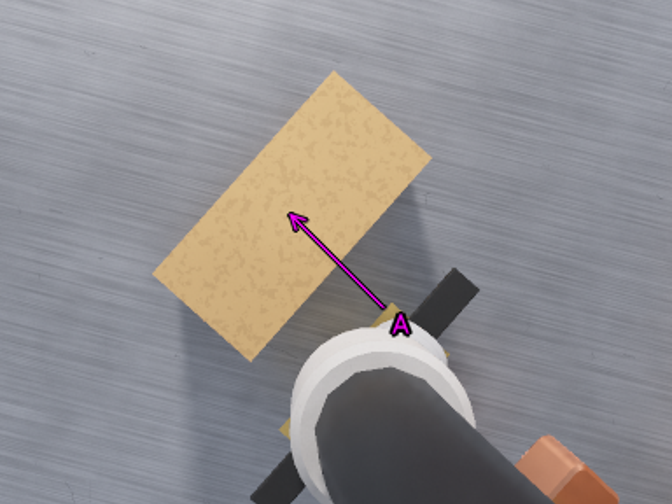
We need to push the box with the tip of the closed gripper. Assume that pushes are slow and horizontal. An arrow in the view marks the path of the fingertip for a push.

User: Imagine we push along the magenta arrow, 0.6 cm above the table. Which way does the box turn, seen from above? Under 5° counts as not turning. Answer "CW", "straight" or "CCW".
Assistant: straight
